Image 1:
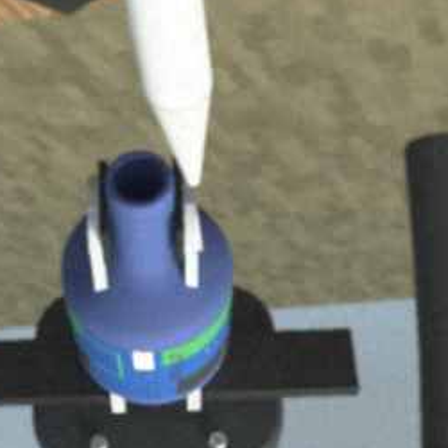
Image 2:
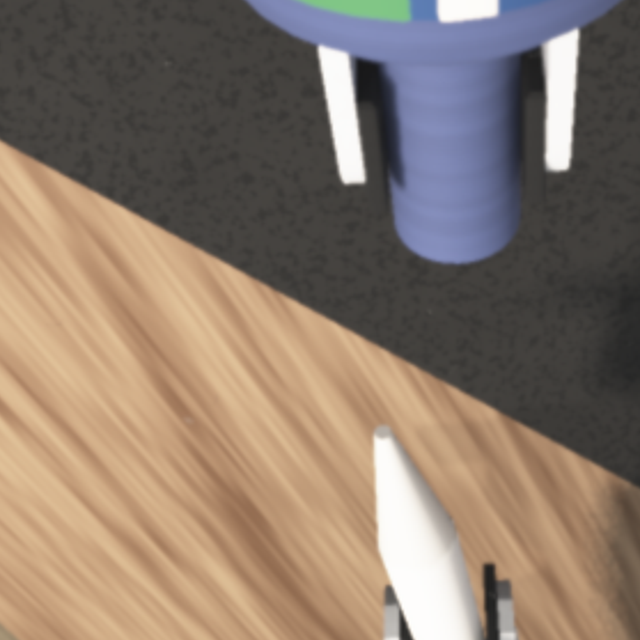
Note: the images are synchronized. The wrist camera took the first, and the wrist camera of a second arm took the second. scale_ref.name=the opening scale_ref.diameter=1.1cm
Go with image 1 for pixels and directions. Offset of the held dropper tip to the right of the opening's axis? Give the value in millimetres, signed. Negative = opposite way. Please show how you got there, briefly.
Tip at (192, 180), opening at (139, 178)
Gap along the axis ≈ 21.9 mm
Pushed straight in, it lands at (192, 235)
Its miss has a component of 51.3 px to the right
Scale that way ≈ 5.01 px/mm
Offset = 51.3 / 5.01 = 10.2 mm
Answer: 10.2
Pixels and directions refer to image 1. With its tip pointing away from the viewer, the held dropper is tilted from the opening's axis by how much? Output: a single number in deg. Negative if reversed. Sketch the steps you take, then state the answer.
Tip at (192, 180)
30 mm back along its center line: (176, 77)
If it were straight, that would be at (193, 84)
The difference has a component of 8.9 px away from the viewer
At about 5.25 px/mm, that's 8.9 / 5.25 = 1.7 mm
Its tail end leans asin(1.7 / 30) = 3° that way, so its tip points toward the viewer
Answer: -3
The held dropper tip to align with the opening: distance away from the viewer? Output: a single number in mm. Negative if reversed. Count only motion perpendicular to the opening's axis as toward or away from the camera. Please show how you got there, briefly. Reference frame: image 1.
Image 1: tip at (192, 180), opening at (139, 178)
Image 2: tip at (382, 432), opening at (457, 217)
Let g be the gap along the axis, d the offset away from image 1's camera, and s the offset to the right in image 1
s ≈ 10.2 mm
In image 1 it looks -1.2 mm out along the axis: 0.5 g + 0.87 d - 0.04 s = -1.2
In image 2 it looks 24.8 mm out along the axis: 0.67 g - 0.74 d = 24.8
Solving: g = 22.0 mm, d = -13.6 mm
Answer: 13.6
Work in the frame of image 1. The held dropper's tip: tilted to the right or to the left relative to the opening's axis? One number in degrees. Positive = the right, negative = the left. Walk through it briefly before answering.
Tip at (192, 180)
30 mm back along its center line: (176, 77)
If it were straight, that would be at (193, 84)
The difference has a component of 16.2 px to the left
At about 6.42 px/mm, that's 16.2 / 6.42 = 2.5 mm
Its tail end leans asin(2.5 / 30) = 5° that way, so its tip points to the right
Answer: 5
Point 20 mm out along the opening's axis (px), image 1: (134, 125)
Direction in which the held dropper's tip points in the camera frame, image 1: [0.16, 0.58, 0.80]
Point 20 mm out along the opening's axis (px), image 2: (463, 327)
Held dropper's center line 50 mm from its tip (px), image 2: (437, 598)
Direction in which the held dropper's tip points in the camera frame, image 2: [-0.15, -0.54, -0.83]
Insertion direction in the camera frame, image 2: [-0.07, -0.59, -0.81]
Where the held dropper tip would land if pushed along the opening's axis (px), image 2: (366, 318)
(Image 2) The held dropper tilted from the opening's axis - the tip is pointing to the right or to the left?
Left
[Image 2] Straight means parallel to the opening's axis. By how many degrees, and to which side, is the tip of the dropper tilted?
5° to the left
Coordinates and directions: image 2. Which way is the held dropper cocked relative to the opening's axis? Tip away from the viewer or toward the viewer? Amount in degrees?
Toward, 3°
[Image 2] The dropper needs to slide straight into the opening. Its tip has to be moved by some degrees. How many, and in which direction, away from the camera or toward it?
3 degrees, away from the camera.
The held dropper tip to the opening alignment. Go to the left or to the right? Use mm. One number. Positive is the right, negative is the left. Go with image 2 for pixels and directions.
10.9
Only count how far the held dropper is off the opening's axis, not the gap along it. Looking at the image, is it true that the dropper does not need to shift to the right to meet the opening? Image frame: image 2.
No
